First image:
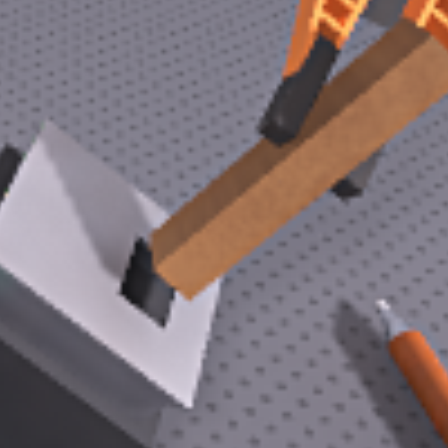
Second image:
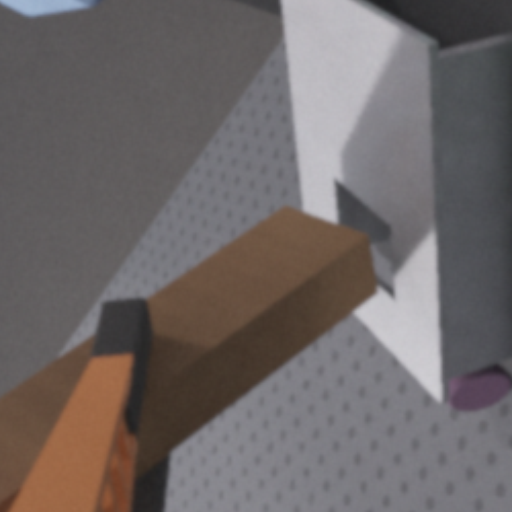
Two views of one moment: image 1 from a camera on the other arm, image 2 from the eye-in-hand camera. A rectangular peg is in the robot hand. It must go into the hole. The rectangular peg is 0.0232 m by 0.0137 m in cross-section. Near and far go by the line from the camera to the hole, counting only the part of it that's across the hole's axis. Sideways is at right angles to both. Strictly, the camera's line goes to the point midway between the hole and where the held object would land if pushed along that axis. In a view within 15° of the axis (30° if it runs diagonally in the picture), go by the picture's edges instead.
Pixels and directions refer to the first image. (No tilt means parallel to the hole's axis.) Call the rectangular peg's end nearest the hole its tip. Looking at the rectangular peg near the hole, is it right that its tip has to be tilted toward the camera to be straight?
No
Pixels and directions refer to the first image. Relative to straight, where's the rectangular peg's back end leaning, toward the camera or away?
It's leaning away from the camera.
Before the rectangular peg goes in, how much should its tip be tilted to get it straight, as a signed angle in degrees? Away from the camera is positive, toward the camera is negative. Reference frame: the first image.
+22°
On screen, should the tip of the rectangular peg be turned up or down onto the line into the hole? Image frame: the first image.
up
